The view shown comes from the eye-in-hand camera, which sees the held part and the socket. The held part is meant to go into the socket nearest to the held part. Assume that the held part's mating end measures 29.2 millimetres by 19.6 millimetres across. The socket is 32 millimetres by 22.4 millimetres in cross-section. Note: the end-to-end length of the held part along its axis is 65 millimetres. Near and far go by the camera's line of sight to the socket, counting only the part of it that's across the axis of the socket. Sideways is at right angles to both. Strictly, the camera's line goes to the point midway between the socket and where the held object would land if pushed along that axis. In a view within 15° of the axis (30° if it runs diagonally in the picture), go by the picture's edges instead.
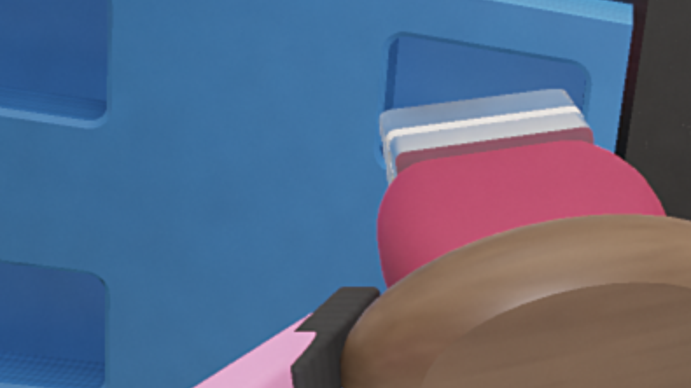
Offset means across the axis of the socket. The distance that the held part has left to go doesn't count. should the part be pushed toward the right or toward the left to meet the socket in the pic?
toward the left
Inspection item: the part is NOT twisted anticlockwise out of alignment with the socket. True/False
False
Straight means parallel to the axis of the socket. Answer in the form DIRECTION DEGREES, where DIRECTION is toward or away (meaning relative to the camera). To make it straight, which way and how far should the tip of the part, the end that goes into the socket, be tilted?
away 3
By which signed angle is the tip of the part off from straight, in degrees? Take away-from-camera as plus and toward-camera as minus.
-3°
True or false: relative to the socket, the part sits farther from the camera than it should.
True
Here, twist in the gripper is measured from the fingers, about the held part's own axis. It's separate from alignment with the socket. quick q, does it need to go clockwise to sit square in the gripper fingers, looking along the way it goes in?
no
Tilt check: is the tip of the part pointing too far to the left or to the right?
left
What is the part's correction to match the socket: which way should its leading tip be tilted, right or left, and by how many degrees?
Right, 18 degrees
